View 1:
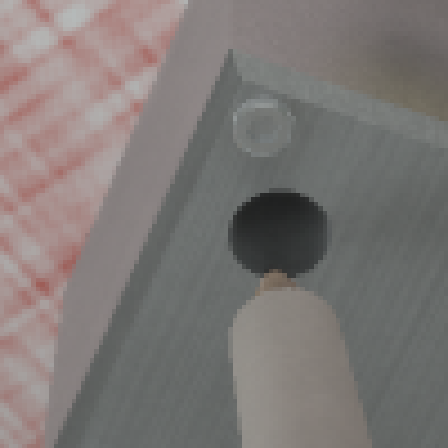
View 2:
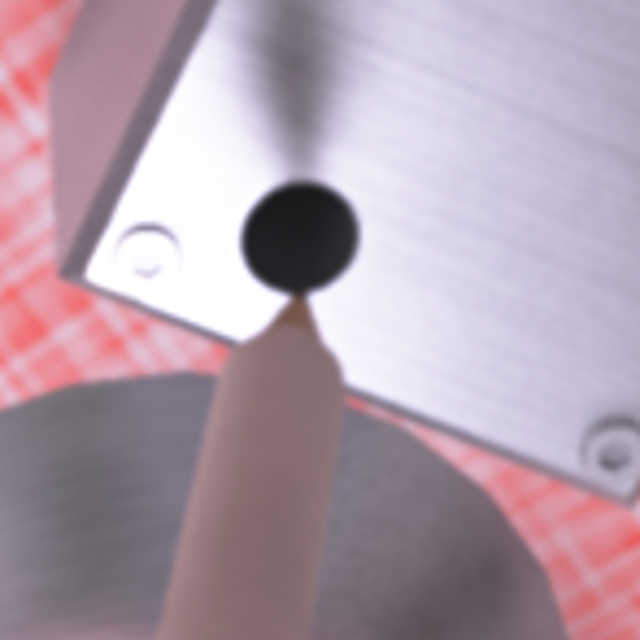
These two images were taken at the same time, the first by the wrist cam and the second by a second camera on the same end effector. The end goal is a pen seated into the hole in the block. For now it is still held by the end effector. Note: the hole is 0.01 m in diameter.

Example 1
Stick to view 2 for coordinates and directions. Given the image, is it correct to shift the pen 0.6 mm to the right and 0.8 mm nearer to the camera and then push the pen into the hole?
Not yet. Swing the pen's tail end 8 degrees to the right and 5 degrees further from the camera, pivoting on its leading end. Then make that move, and push it straight in.
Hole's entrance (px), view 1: (279, 235)
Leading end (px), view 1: (272, 269)
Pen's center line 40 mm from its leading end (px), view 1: (305, 438)
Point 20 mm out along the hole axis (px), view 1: (285, 336)
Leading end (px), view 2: (301, 292)
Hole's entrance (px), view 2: (299, 238)
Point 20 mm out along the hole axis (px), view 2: (320, 349)
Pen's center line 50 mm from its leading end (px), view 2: (243, 582)
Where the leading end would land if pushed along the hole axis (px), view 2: (293, 249)
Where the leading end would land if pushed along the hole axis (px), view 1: (270, 231)
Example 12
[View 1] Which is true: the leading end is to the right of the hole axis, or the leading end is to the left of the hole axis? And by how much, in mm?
Left, 0.9 mm
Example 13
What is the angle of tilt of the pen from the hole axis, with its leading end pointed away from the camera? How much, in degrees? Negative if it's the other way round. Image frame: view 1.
9
